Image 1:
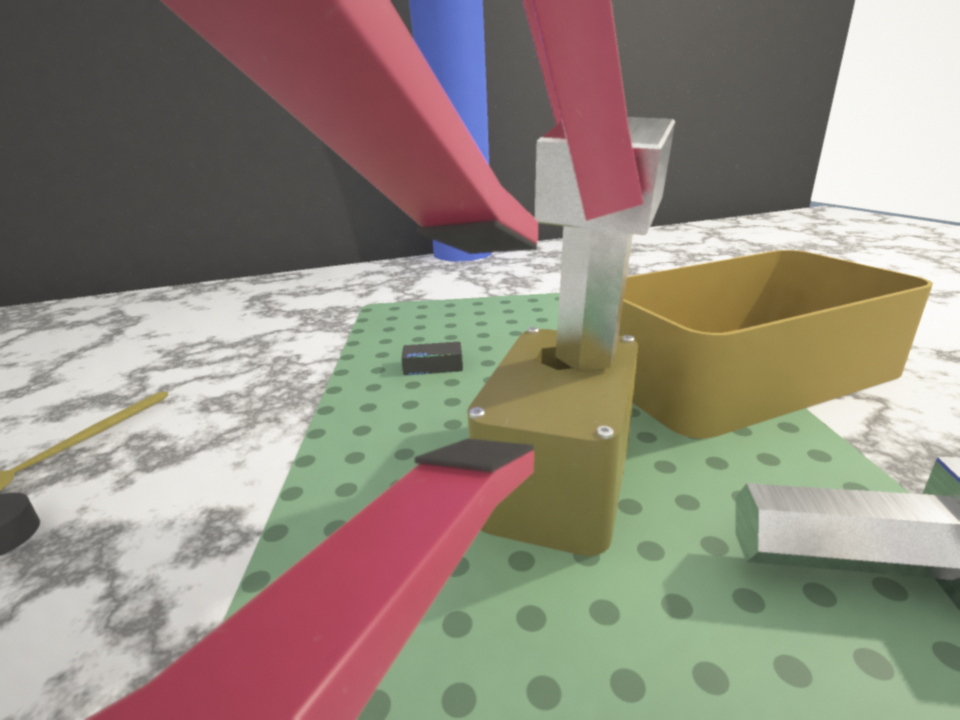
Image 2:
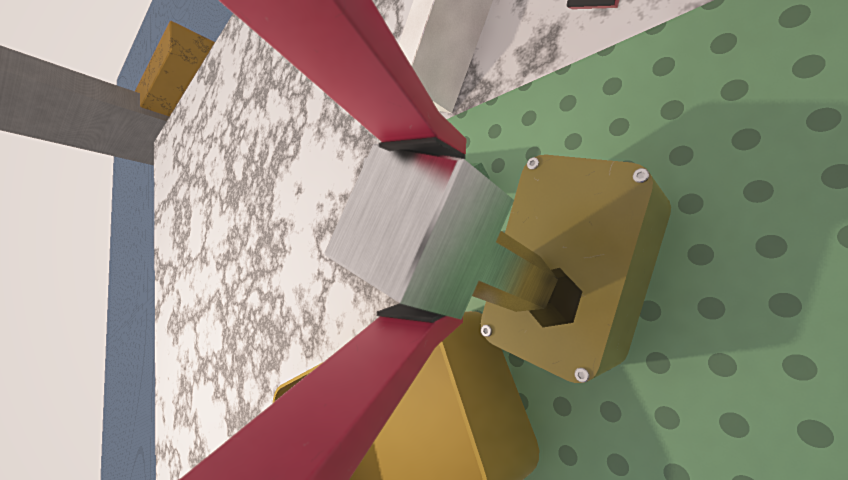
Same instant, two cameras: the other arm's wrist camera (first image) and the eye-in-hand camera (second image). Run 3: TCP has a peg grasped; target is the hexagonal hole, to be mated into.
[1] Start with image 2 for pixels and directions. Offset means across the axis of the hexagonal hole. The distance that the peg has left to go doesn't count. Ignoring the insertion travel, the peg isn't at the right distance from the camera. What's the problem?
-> It's too far from the camera.

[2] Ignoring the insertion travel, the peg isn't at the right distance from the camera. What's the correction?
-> Bring it closer to the camera.

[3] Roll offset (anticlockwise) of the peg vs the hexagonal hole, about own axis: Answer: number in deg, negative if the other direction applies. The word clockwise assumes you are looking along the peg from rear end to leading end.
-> -3.7

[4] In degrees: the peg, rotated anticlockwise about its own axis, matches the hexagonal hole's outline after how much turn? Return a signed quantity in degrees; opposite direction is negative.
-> +3.7

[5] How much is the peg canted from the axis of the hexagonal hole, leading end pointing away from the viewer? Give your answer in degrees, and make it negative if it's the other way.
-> -1.0

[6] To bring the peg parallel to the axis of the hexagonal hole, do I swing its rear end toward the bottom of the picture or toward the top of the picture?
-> Down
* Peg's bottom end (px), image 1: (586, 353)
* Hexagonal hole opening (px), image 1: (564, 357)
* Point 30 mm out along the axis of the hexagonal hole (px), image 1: (565, 298)
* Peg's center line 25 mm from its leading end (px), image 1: (590, 307)
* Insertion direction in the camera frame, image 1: [0.04, 0.90, 0.43]
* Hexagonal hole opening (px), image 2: (551, 297)
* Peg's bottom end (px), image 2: (528, 284)
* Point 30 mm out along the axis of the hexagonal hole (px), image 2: (523, 297)
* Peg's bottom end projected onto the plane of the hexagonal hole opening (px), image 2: (532, 284)
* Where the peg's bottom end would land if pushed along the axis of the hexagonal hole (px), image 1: (585, 362)

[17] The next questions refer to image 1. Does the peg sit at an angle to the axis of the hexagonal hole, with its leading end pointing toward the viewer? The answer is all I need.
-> No

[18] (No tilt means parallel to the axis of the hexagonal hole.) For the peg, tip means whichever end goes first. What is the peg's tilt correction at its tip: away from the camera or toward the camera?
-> The tip needs 10.4° toward the camera.
